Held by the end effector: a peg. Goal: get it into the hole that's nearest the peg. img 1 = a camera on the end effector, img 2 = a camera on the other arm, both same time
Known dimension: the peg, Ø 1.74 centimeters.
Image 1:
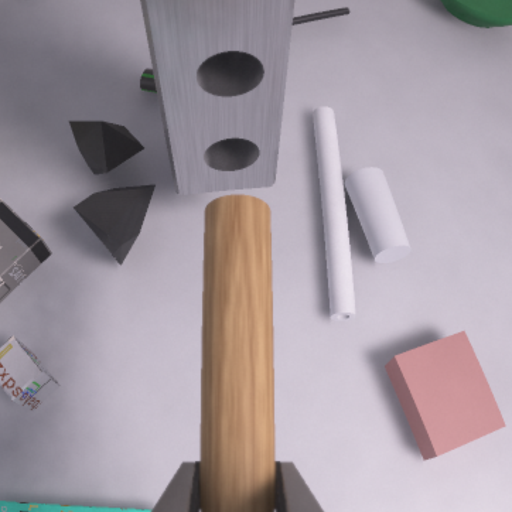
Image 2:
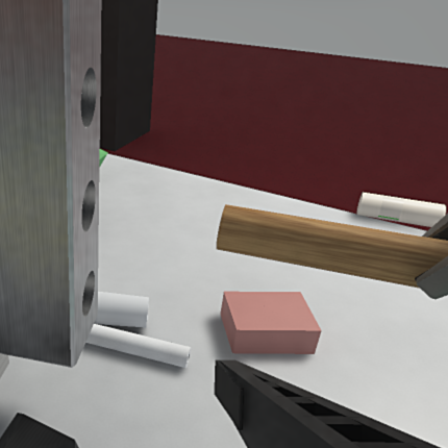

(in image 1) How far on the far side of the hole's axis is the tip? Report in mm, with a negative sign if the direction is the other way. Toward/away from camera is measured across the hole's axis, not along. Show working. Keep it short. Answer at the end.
Image 1: tip at (237, 212), hole at (230, 74)
Image 2: tip at (221, 227), hole at (88, 206)
Let g be the gap along the axis, d the offset away from image 1's camera, and s the offset to the right in image 1
s ≈ -3.5 mm
In image 1 it looks 36.8 mm out along the axis: 0.7 g + 0.72 d + 0.01 s = 36.8
In image 2 it looks 50.9 mm out along the axis: 0.97 g + 0.13 d + 0.2 s = 50.9
Solving: g = 53.3 mm, d = -0.6 mm
=> -0.6

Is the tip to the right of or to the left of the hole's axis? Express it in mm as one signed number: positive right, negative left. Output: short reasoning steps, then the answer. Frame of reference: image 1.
Tip at (237, 212), hole at (230, 74)
Gap along the axis ≈ 53.3 mm
Pushed straight in, it lands at (218, 75)
Its miss has a component of 11.5 px left
Scale that way ≈ 3.24 px/mm
Offset = 11.5 / 3.24 = 3.5 mm
=> -3.5

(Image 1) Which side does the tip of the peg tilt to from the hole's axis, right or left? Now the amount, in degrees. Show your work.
Tip at (237, 212)
50 mm back along its center line: (237, 394)
If it were straight, that would be at (260, 393)
The difference has a component of 22.8 px left
At about 4.22 px/mm, that's 22.8 / 4.22 = 5.4 mm
Its back end leans asin(5.4 / 50) = 6° that way, so its tip points right
=> Right, 6 deg
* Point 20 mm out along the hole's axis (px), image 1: (237, 119)
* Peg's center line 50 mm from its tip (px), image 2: (364, 252)
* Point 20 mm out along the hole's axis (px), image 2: (137, 212)
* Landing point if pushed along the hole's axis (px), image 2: (86, 210)

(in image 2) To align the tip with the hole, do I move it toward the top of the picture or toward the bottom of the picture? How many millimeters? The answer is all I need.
Up, 1.6 mm

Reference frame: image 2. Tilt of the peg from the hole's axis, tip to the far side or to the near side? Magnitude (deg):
Far side, 6 deg
